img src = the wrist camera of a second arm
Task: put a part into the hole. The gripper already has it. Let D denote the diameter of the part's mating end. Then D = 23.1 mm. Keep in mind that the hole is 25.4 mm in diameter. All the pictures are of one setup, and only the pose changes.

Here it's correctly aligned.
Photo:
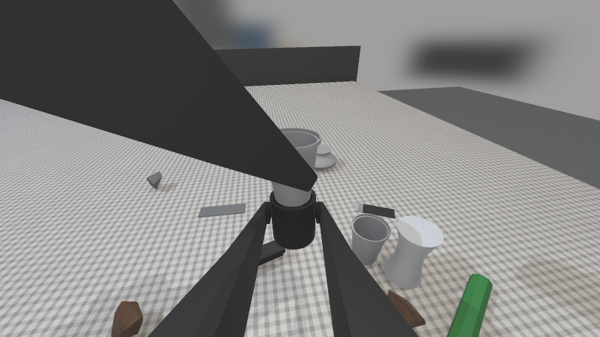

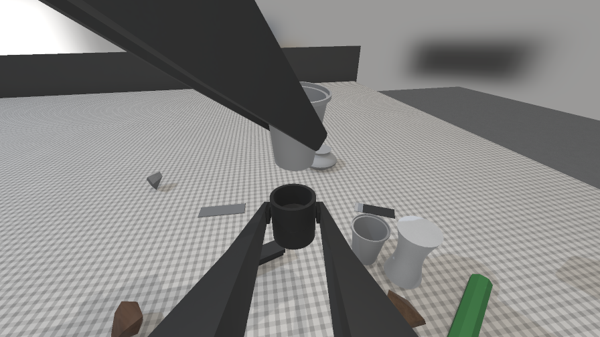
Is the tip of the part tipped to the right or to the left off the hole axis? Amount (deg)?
3 deg left
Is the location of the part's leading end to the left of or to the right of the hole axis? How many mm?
1.6 mm right
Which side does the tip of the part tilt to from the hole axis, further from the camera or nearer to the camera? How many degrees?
8 deg further
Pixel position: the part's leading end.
[294, 159]
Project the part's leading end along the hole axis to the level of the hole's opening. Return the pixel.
[295, 194]

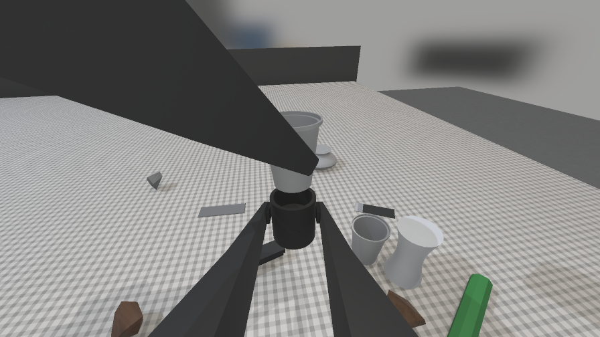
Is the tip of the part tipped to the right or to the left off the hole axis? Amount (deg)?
0 deg
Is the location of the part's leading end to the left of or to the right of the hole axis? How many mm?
0.4 mm right
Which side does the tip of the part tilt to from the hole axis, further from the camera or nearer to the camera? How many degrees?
0 deg
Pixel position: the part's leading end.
[292, 182]
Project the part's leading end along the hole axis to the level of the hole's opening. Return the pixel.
[293, 196]
